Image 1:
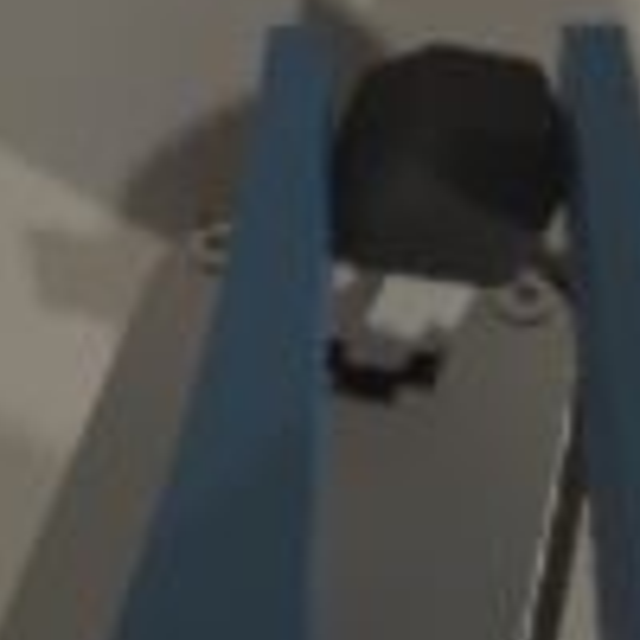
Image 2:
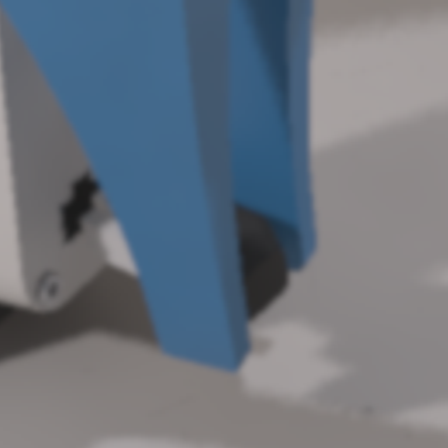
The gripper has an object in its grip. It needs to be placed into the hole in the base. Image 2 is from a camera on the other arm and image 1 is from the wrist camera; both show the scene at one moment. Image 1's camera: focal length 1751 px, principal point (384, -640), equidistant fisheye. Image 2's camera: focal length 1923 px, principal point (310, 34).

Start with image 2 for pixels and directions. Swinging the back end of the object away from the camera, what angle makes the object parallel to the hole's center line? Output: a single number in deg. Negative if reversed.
+12
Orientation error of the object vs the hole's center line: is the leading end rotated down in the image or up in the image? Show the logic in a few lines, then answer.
Leading end at (110, 214)
30 mm back along its center line: (252, 280)
If it were straight, that would be at (283, 252)
The difference has a component of 33.3 px down in the image
At about 6.82 px/mm, that's 33.3 / 6.82 = 4.9 mm
Its back end leans asin(4.9 / 30) = 9° that way, so its leading end points up in the image
So: up
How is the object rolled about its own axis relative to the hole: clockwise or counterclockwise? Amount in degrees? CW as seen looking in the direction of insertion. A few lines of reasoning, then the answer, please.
Across its leading end, its midline runs from (84, 235) to (136, 193)
Matched to the hole, that would run from (83, 229) to (137, 200)
So it's rolled about 12° counterclockwise
So: counterclockwise, 12 degrees
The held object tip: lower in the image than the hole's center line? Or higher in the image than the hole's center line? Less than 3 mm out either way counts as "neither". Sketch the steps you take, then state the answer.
Leading end at (110, 214), hole at (83, 208)
Gap along the axis ≈ 4.9 mm
Pushed straight in, it lands at (83, 208)
Its miss has a component of 0.2 px up in the image
Scale that way ≈ 6.43 px/mm
Offset = 0.2 / 6.43 = 0.0 mm
So: neither
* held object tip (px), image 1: (373, 316)
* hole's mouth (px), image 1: (374, 347)
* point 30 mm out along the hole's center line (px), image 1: (372, 130)
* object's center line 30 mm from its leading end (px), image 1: (476, 107)
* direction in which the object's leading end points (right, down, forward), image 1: [-0.26, 0.88, 0.40]
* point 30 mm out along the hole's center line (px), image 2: (253, 246)
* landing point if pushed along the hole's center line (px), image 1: (373, 347)
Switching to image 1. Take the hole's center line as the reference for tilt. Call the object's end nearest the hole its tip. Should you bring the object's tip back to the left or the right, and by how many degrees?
The right, 15°
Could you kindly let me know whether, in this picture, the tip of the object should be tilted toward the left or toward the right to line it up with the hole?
The tip should be tilted toward the right.
